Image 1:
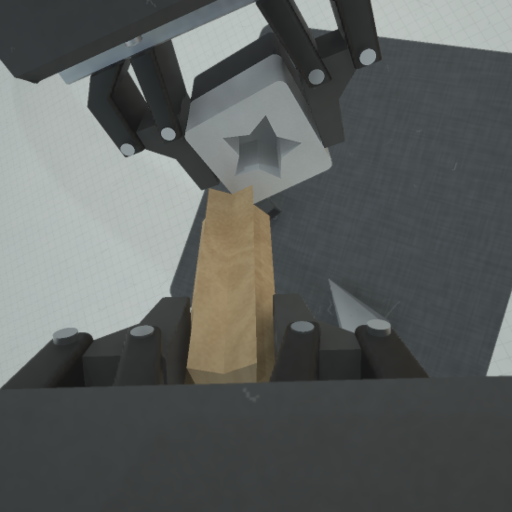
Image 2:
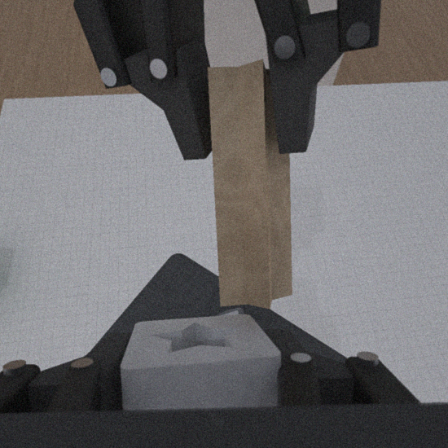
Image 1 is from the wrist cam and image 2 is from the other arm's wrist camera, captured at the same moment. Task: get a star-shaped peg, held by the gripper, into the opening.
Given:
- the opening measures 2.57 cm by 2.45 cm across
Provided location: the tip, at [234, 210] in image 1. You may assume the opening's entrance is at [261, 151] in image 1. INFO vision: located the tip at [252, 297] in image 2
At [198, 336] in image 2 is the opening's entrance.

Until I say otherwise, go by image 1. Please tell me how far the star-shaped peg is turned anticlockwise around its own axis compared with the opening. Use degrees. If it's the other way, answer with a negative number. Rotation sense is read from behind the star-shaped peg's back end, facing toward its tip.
-25
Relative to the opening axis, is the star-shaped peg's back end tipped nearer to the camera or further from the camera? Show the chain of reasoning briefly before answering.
If it were straight, the star-shaped peg would be seen about 43° from end-on
It's seen about 38° from end-on
Its back end leans 43 - 38 = 5° nearer to the camera, so its tip points further from the camera
=> Nearer
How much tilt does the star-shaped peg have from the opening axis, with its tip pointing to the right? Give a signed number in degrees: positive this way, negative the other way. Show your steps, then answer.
Tip at [234, 210]
50 mm back along its center line: [230, 331]
If it were straight, that would be at [234, 342]
The difference has a component of 3.6 px to the left
At about 3.92 px/mm, that's 3.6 / 3.92 = 0.9 mm
Its back end leans asin(0.9 / 50) = 1° that way, so its tip points to the right
=> 1
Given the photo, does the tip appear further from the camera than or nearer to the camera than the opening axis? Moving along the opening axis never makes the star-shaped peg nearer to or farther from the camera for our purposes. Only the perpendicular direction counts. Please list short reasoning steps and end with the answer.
Image 1: tip at [234, 210], opening at [261, 151]
Image 2: tip at [252, 297], opening at [198, 336]
Let g be the gap along the axis, d the offset away from image 1's camera, and s the offset to the right in image 1
s ≈ -9.7 mm
In image 1 it looks 19.5 mm out along the axis: 0.58 g + 0.82 d + 0.05 s = 19.5
In image 2 it looks 10.8 mm out along the axis: 0.95 g + 0.28 d + 0.14 s = 10.8
Solving: g = 7.1 mm, d = 19.4 mm
=> Further
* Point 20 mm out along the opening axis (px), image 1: [264, 190]
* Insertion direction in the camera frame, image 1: [-0.05, -0.67, 0.74]
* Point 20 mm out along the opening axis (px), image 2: [195, 263]
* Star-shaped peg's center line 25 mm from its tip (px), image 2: [249, 217]
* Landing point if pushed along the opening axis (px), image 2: [253, 319]
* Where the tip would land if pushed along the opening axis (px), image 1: [234, 196]
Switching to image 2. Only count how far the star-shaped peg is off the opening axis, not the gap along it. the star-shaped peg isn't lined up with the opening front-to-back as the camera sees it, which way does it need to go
forward, toward the camera
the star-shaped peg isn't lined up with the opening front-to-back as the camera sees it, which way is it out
back, away from the camera
